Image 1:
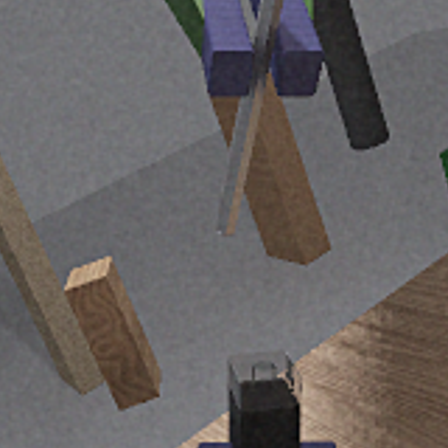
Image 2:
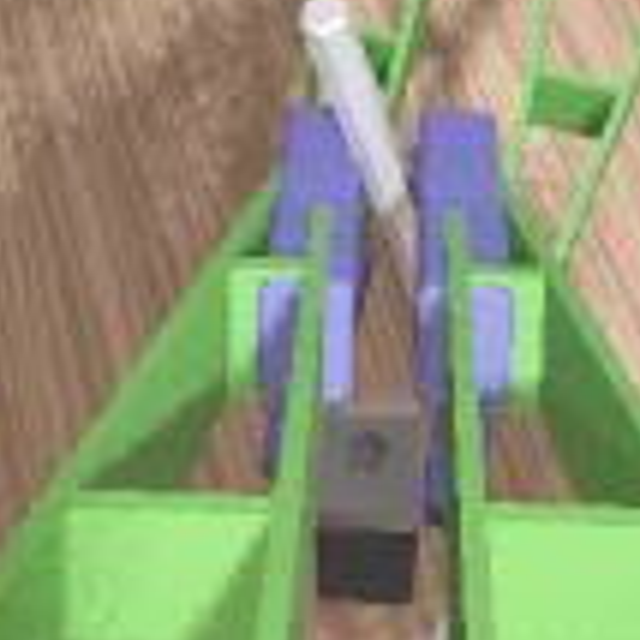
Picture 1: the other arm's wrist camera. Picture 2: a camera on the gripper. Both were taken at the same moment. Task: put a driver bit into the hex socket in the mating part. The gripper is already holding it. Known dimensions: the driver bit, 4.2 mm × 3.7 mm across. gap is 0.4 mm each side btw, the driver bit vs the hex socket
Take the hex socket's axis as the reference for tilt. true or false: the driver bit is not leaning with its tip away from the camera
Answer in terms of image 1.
true
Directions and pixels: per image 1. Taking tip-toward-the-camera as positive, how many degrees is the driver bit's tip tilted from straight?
2.3 degrees
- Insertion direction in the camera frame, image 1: [-0.01, 0.97, 0.23]
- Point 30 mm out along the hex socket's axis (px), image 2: (370, 341)
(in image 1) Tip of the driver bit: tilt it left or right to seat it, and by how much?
Right by 11.6°
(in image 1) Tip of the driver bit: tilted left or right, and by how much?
Left by 11.6°
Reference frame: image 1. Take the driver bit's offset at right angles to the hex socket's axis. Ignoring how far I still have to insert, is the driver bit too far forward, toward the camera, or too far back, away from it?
It's too far forward.
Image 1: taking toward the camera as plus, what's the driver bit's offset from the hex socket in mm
+3 mm
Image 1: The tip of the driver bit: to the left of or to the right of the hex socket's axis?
Left
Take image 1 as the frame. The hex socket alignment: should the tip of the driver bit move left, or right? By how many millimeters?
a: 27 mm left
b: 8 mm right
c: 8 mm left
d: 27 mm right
b
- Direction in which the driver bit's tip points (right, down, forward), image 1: [-0.21, 0.96, 0.18]
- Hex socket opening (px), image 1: (264, 365)
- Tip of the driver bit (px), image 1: (223, 232)
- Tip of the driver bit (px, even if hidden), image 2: (449, 339)
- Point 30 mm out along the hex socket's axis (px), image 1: (265, 220)
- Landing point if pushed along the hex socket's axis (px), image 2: (439, 443)
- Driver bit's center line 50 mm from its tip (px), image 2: (353, 91)
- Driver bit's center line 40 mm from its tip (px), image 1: (268, 19)
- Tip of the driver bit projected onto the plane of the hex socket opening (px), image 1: (223, 371)
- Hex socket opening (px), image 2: (368, 451)
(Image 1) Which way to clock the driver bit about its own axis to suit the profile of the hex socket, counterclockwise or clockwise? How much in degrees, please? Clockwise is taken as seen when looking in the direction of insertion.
Can't tell exactly from this view: probably between 22.0 degrees clockwise and 15.0 degrees counterclockwise. A closer look or another angle would help.
